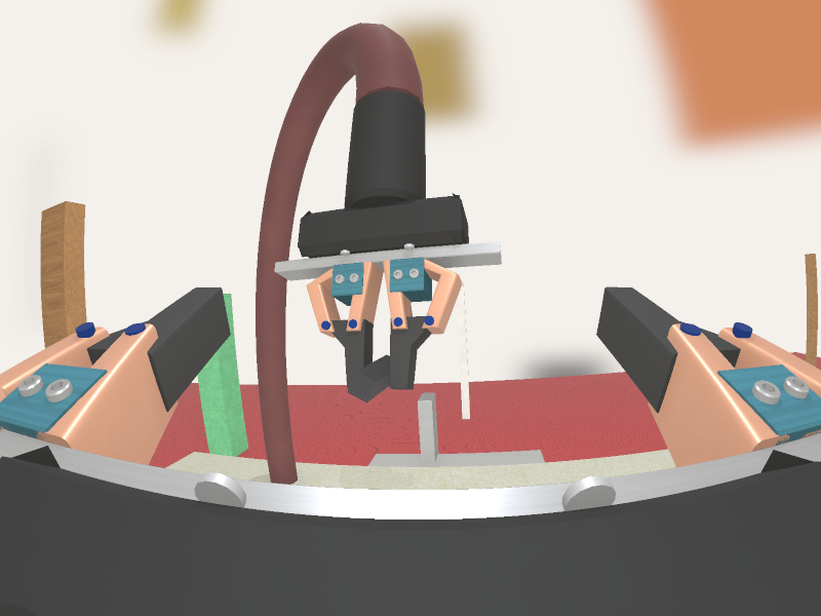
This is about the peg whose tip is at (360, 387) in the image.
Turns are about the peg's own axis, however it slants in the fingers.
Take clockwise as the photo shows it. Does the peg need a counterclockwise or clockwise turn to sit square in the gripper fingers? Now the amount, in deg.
26 deg counterclockwise
